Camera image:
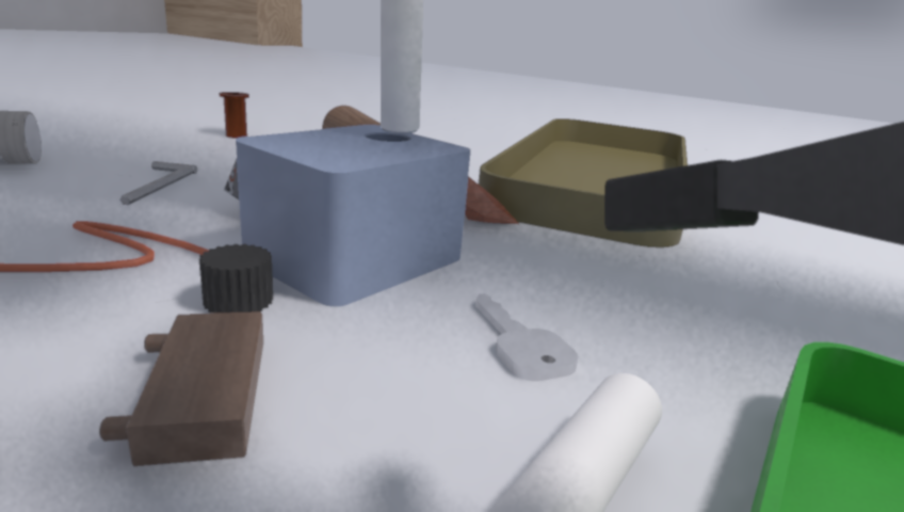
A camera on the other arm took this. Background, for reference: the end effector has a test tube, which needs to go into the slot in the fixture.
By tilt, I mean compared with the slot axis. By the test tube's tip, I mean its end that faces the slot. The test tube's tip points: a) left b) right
b

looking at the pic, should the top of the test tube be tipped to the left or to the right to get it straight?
right

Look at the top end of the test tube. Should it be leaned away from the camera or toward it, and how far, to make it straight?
Away from the camera, 4 degrees

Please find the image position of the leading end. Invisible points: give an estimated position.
(400,129)

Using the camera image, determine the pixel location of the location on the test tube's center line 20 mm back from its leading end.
(400,74)

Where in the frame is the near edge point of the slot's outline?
(387,141)

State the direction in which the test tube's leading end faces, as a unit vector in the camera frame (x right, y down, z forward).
[-0.05, 0.90, 0.44]

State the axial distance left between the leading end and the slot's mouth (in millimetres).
3.2

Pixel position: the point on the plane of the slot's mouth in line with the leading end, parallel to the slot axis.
(399,137)
